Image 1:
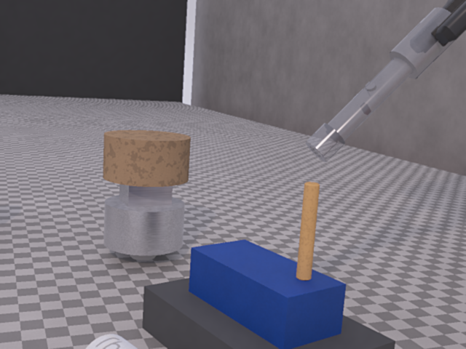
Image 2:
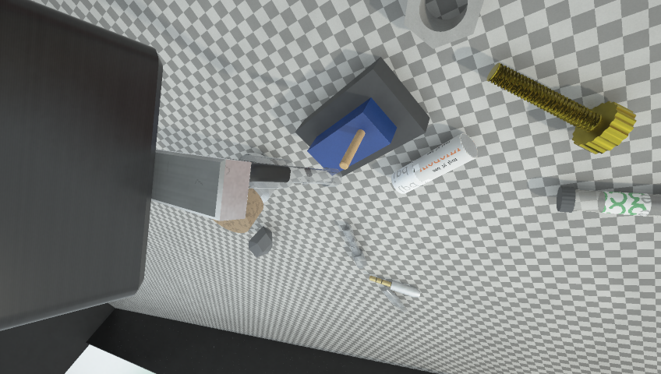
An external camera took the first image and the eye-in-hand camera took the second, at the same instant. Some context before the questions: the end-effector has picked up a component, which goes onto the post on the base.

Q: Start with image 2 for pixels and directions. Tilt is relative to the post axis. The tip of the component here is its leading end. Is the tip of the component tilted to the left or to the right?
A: The tip is tilted to the right.
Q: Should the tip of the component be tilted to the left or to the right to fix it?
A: The tip should be tilted to the left.
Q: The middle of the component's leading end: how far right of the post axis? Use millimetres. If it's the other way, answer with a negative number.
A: -1
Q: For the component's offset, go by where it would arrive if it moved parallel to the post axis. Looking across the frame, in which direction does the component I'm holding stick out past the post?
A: To the left.
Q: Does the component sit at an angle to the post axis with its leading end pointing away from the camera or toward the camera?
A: Away
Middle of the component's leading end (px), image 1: (315, 152)
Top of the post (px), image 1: (312, 183)
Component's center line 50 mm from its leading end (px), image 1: (409, 59)
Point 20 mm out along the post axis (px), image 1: (317, 129)
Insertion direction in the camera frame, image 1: [-0.06, 0.98, 0.18]
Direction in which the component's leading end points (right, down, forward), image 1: [-0.71, 0.70, -0.04]
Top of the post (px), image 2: (343, 166)
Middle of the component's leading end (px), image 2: (334, 177)
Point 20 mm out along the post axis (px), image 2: (331, 188)
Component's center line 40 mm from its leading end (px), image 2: (292, 174)
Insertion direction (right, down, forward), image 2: [0.36, -0.67, 0.64]
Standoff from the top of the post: 11 mm
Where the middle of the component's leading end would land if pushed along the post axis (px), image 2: (341, 165)
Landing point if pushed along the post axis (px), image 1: (313, 182)
